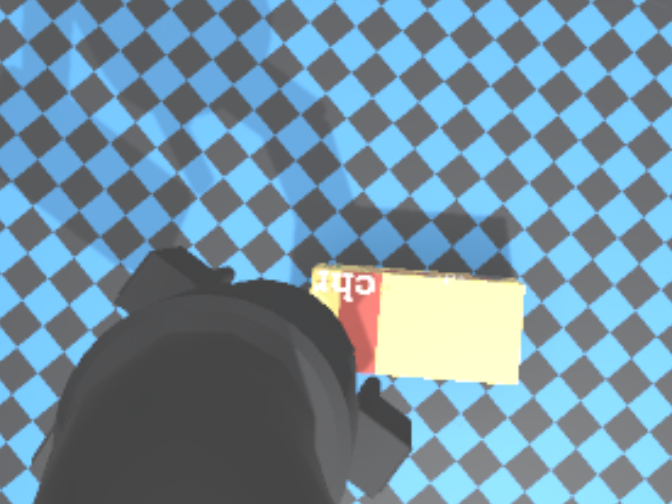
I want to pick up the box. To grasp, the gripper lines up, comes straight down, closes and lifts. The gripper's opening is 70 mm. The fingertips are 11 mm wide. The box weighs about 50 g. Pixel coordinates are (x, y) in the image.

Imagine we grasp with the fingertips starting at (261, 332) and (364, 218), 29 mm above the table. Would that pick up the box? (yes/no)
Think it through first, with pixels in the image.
Way in: clear.
The fingers overlap it by 19 mm from their tips.
They meet a corner or a slope.
That's too steep for friction to hold.
Answer: no
